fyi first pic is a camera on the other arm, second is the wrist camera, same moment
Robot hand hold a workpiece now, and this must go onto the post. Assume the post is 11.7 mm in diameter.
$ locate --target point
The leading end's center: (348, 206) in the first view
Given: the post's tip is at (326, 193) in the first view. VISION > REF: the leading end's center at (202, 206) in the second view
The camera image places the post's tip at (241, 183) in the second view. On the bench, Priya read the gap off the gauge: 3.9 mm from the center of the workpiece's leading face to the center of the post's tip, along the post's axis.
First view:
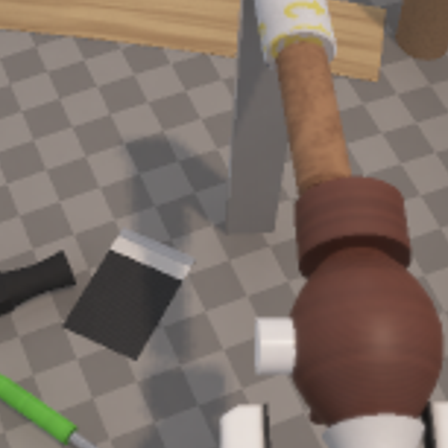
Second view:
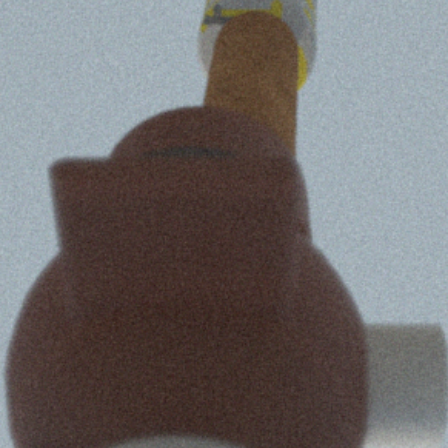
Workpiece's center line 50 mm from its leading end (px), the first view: (374, 438)
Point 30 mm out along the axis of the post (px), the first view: (348, 323)
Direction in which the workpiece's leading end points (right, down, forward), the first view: [-0.03, -0.94, 0.34]
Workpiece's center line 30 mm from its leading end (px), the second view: (191, 376)
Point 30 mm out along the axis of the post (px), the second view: (222, 346)
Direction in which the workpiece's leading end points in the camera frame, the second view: [0.00, -0.65, 0.76]
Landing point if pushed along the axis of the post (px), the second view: (205, 189)
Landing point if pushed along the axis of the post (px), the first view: (345, 190)

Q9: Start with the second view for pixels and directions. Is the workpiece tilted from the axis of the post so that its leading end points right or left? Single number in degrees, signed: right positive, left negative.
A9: -3

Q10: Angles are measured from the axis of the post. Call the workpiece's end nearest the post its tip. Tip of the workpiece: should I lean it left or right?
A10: Right.

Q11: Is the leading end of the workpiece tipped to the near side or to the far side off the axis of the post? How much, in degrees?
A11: Far side, 1°

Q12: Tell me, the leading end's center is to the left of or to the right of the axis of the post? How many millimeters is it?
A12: Left, 3.8 mm

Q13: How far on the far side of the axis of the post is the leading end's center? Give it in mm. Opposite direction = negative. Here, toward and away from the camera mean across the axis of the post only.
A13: 1.4

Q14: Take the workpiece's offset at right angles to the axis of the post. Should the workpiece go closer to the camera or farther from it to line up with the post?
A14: Closer
